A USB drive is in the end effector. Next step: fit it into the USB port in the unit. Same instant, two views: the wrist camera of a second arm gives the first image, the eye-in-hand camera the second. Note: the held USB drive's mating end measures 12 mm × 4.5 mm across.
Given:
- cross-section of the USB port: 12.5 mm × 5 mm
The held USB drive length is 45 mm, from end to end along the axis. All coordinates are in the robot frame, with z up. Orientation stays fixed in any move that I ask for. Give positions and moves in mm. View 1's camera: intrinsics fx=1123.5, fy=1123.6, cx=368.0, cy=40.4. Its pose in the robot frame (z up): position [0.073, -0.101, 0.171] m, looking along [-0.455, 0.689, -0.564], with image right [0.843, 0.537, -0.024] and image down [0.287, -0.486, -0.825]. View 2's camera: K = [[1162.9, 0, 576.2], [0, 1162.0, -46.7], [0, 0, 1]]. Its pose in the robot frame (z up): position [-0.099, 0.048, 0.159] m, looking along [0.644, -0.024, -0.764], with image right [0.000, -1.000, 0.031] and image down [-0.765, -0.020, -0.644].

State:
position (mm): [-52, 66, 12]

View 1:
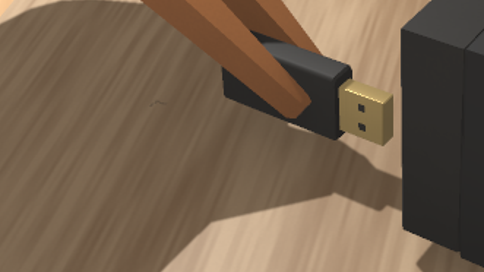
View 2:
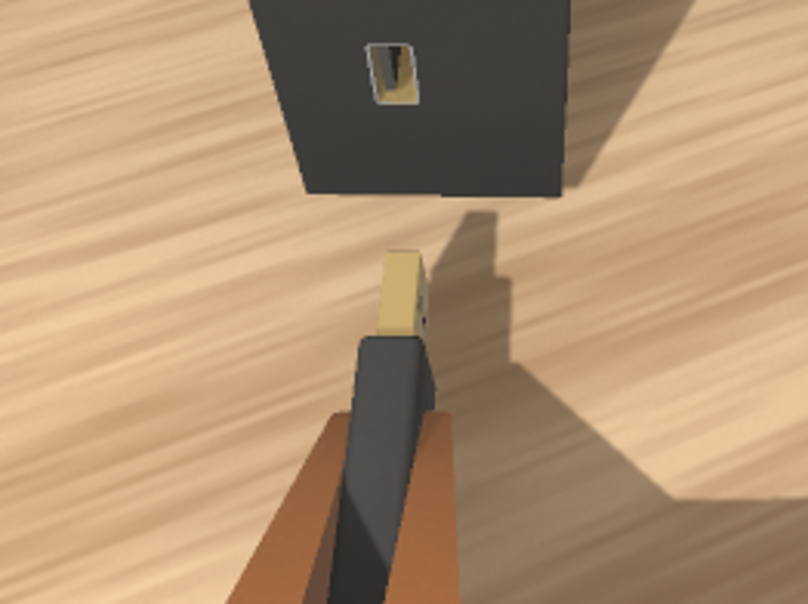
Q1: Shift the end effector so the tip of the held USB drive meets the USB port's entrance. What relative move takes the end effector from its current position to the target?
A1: [15, 1, 23]

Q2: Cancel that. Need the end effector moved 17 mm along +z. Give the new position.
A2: [-52, 66, 29]
